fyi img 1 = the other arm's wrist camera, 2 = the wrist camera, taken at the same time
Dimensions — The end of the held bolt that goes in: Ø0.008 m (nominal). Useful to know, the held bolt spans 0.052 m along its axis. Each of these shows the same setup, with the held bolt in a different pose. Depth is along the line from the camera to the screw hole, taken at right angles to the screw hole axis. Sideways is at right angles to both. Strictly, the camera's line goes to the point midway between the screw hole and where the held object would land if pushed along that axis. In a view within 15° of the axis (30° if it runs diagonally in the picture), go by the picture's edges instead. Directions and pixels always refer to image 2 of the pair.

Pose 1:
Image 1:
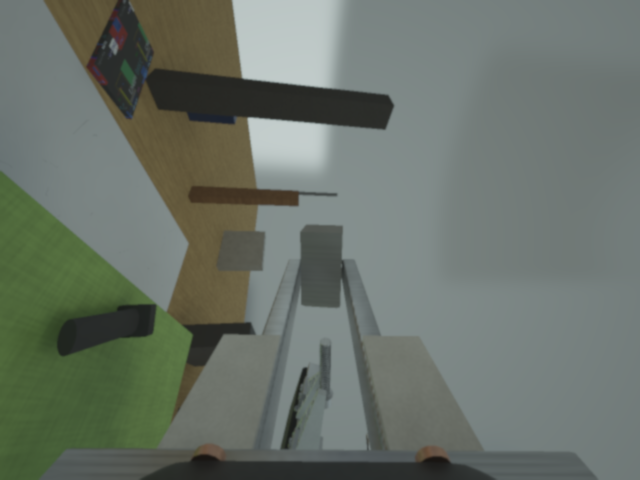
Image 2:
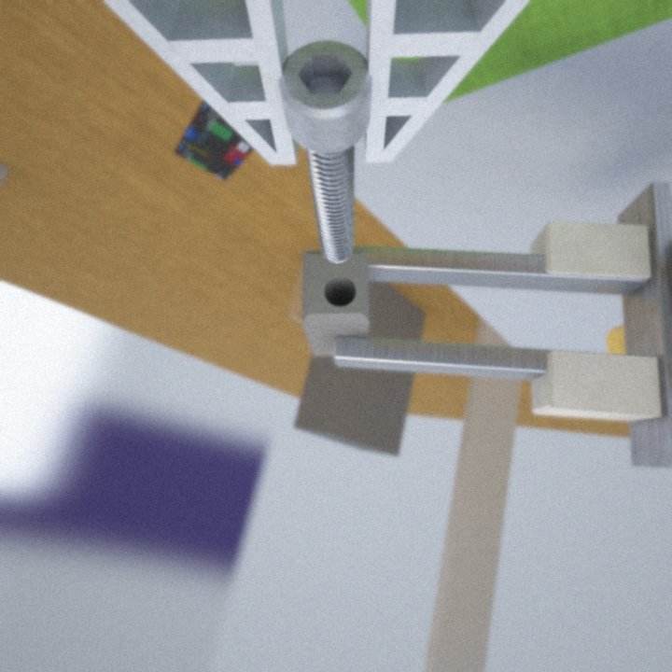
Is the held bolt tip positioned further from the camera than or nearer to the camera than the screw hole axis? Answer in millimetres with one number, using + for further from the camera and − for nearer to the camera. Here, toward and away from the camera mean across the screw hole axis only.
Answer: 0.0
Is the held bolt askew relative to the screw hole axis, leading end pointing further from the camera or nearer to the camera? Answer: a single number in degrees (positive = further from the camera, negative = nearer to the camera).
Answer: 0.0
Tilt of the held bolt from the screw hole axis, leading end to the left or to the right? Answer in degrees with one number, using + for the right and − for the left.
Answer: 0.0
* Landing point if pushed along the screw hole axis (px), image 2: (340, 291)

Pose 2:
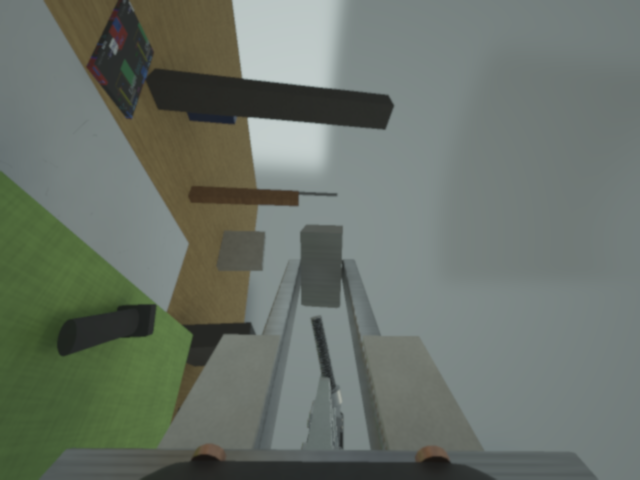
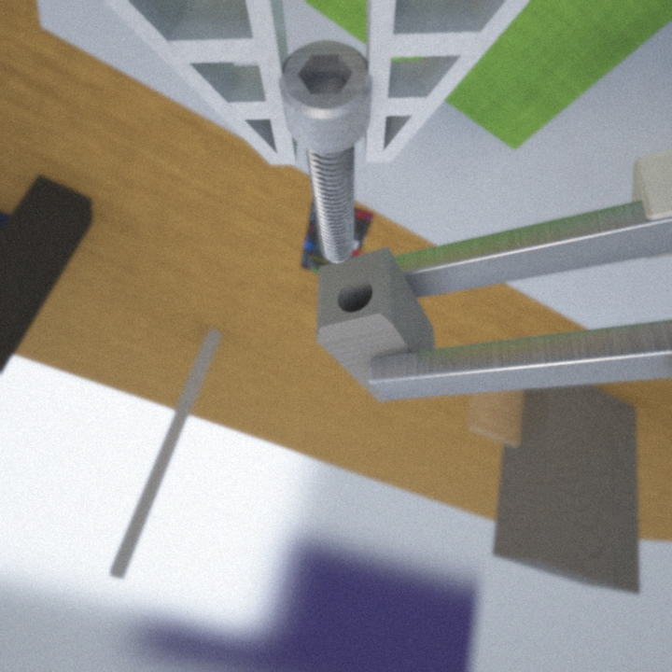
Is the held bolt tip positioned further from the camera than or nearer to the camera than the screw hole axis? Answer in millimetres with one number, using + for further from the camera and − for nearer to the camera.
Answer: 5.7
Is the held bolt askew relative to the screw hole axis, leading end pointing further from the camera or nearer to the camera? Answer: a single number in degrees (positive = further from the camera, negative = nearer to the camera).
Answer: 24.8
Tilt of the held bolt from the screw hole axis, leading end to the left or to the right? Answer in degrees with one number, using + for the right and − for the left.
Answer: -12.6
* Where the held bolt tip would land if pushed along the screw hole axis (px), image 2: (355, 274)

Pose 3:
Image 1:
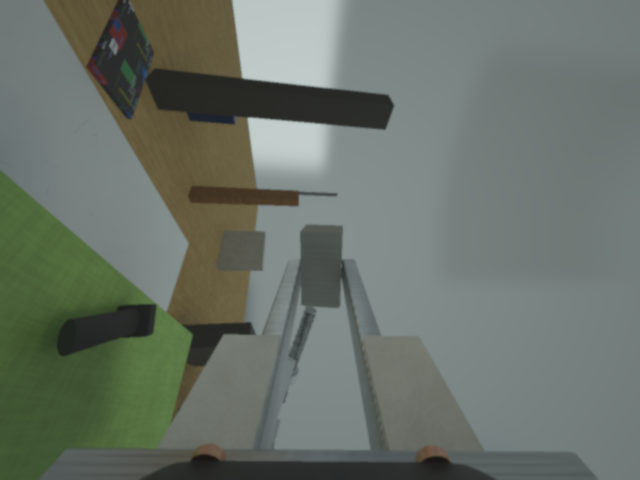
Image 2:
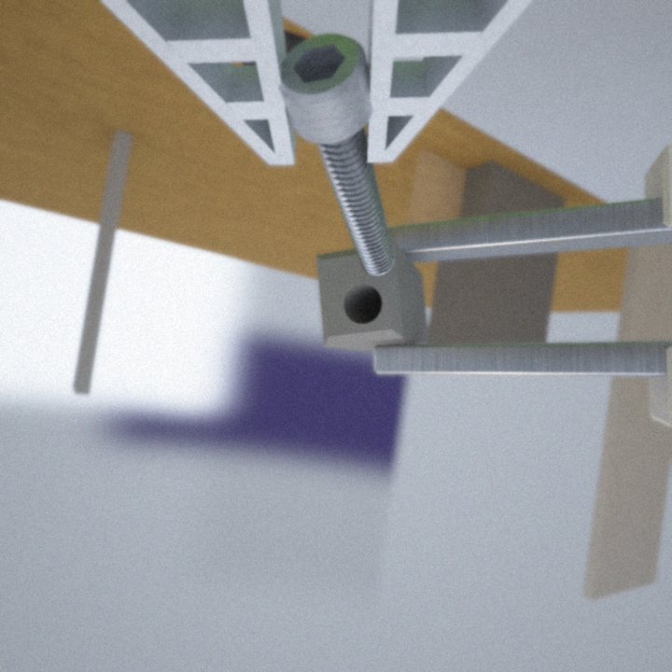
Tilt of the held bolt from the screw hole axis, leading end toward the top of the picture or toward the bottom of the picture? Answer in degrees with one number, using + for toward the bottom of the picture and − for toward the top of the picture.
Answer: 17.9
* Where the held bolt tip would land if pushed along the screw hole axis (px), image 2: (380, 264)

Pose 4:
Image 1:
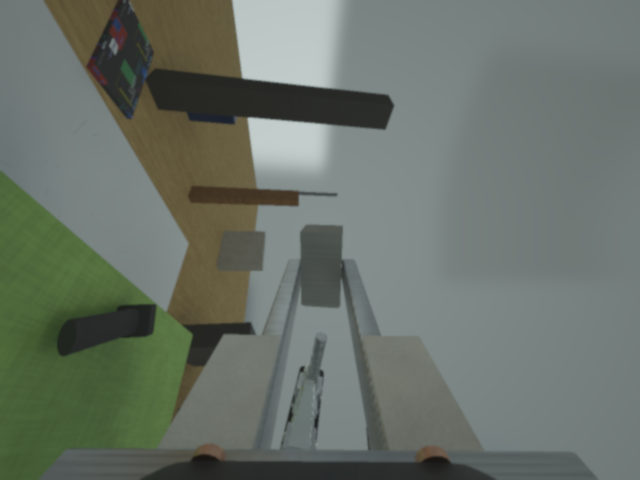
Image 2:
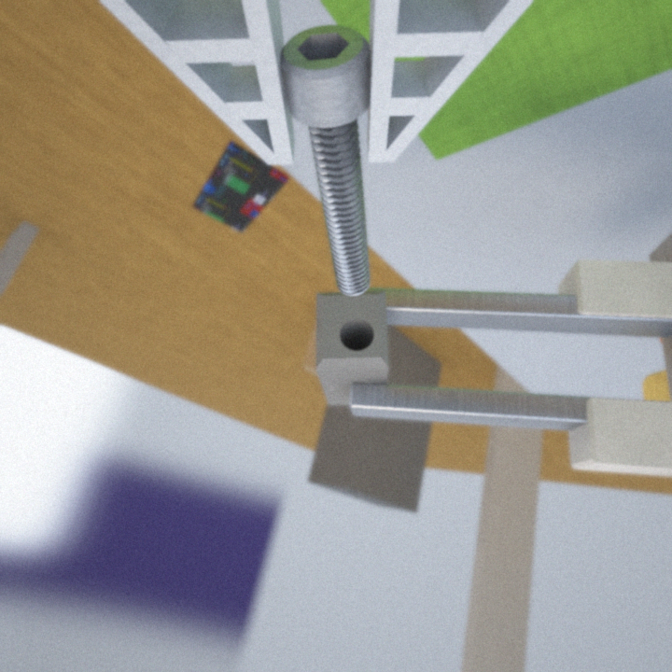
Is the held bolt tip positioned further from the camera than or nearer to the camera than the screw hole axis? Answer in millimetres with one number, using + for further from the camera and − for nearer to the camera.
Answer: 2.7
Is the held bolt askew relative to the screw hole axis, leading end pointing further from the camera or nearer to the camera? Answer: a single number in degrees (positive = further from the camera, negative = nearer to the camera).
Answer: -9.9
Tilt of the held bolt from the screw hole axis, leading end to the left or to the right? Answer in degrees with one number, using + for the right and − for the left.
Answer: 2.4
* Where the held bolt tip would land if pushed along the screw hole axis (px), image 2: (356, 325)

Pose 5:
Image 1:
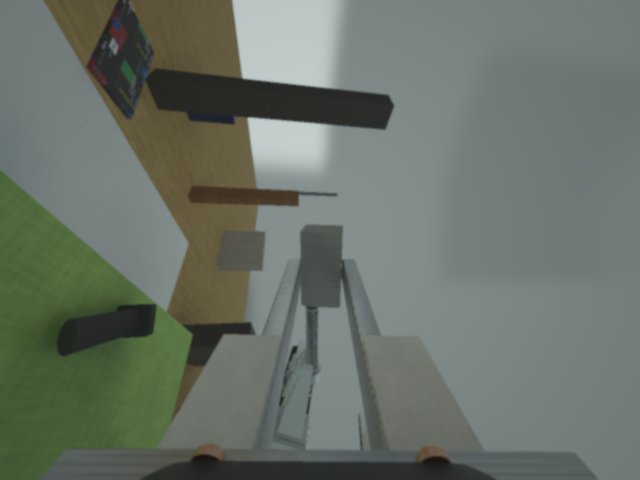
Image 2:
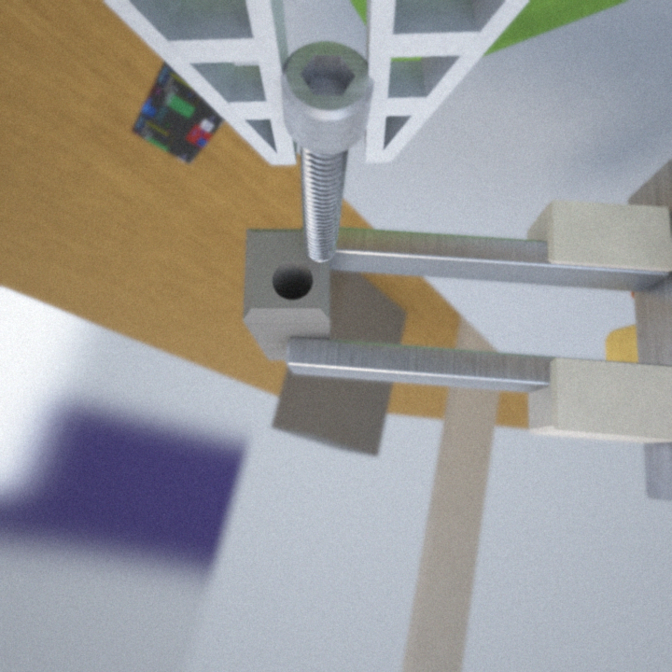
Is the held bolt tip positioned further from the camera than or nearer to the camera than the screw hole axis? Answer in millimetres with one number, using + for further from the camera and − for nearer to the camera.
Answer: 7.4
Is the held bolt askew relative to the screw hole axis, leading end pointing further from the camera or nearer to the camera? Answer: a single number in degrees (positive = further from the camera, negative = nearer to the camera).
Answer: 0.5
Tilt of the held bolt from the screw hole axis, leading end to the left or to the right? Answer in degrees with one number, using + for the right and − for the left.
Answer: -2.5
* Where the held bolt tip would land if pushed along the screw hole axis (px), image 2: (320, 248)
